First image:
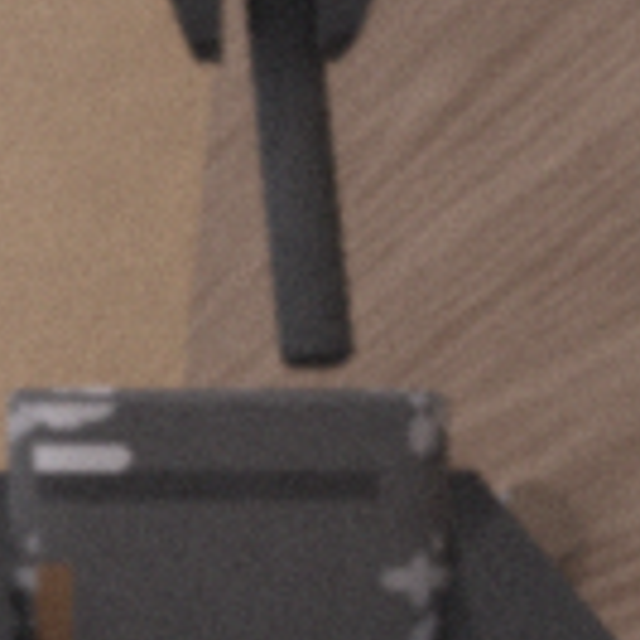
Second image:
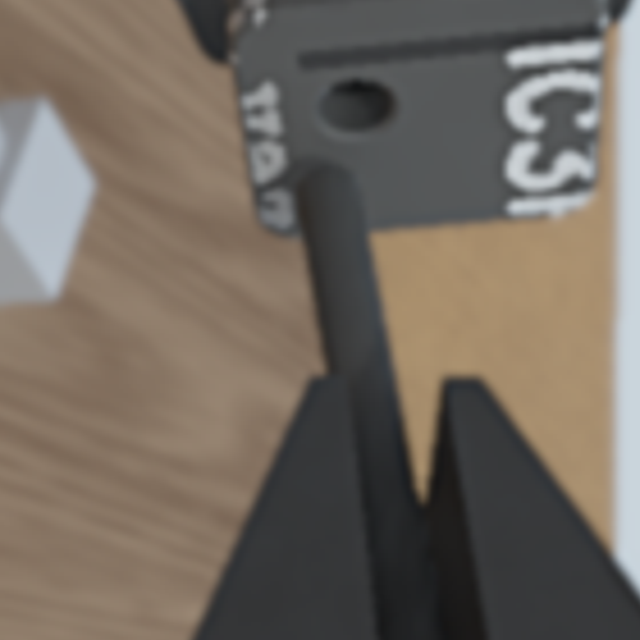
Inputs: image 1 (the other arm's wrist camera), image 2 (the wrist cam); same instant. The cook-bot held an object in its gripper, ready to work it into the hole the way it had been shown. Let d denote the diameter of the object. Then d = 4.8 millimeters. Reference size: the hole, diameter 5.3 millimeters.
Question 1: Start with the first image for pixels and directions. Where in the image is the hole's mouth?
(290, 390)
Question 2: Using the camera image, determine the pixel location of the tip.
(318, 367)
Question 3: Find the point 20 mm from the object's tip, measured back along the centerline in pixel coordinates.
(287, 59)
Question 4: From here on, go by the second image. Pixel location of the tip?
(325, 180)
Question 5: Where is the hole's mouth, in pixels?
(355, 110)
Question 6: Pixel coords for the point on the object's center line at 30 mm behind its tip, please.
(395, 565)
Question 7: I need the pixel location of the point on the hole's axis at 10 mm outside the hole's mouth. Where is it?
(365, 217)
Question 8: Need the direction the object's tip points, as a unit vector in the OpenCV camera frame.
[-0.12, -0.85, 0.51]
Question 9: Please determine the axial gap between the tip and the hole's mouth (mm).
1.3 mm
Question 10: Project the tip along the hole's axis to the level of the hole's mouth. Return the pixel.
(324, 166)
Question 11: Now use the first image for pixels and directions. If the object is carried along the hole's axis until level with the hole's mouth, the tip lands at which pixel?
(318, 388)
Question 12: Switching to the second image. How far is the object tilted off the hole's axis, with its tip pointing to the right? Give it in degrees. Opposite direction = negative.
-5
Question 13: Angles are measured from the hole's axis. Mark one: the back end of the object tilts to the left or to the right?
right
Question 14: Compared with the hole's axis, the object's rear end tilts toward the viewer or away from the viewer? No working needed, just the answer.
away
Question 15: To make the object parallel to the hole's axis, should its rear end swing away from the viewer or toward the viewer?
toward
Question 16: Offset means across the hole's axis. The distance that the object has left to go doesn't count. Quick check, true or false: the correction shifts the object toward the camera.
True
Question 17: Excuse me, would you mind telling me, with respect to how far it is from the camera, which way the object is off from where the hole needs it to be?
Too far from the camera
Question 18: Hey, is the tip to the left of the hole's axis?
yes
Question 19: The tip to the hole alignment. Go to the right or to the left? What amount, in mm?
right, 2.5 mm
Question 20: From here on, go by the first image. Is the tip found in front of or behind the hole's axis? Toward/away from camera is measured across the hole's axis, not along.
behind
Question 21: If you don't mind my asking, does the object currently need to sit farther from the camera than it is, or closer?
closer
